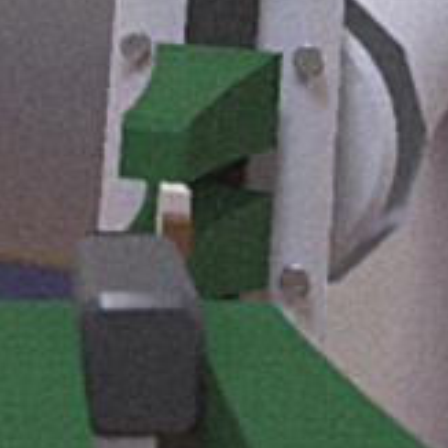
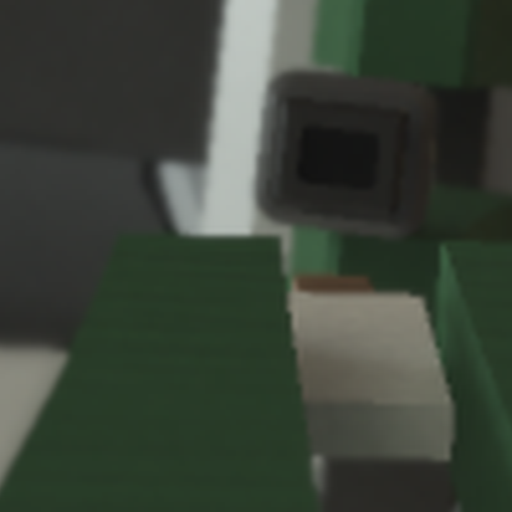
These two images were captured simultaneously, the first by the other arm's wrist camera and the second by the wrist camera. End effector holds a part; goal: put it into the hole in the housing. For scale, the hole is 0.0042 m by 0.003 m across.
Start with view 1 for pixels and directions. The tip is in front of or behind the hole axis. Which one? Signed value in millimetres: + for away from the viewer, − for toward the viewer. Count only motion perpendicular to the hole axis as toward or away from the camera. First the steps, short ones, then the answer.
Tip at [176, 240], hole at [118, 269]
Gap along the axis ≈ 12.8 mm
Pushed straight in, it lands at [193, 280]
Its miss has a component of 33.6 px away from the viewer
Scale that way ≈ 11.93 px/mm
Offset = 33.6 / 11.93 = 2.8 mm
Final answer: 2.8

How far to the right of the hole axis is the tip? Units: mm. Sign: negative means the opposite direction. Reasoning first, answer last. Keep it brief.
Tip at [176, 240], hole at [118, 269]
Gap along the axis ≈ 12.8 mm
Pushed straight in, it lands at [193, 280]
Its miss has a component of 67.4 px to the right
Scale that way ≈ 11.93 px/mm
Offset = 67.4 / 11.93 = 5.6 mm
Final answer: 5.6

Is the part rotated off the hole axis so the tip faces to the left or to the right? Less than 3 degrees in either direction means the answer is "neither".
neither

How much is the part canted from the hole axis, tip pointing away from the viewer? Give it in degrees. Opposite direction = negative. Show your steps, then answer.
Tip at [176, 240]
20 mm back along its center line: [169, 213]
If it were straight, that would be at [156, 191]
The difference has a component of 24.7 px away from the viewer
At about 9.39 px/mm, that's 24.7 / 9.39 = 2.6 mm
Its tail end leans asin(2.6 / 20) = 7° that way, so its tip points toward the viewer
Final answer: -7

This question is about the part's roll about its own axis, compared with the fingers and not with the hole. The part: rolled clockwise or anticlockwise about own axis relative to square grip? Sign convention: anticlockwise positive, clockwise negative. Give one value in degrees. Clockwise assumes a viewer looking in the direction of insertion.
0
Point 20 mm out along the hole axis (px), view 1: [104, 212]
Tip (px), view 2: [330, 300]
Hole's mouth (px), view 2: [338, 157]
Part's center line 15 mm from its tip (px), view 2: [350, 361]
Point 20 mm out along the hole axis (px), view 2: [318, 171]
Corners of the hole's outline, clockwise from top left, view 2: [302, 124], [380, 133], [374, 191], [296, 181]
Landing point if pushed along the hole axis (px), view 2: [342, 280]

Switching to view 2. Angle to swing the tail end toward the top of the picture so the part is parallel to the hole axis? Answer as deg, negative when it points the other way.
5

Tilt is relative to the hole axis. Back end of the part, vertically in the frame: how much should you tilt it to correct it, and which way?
5°, up
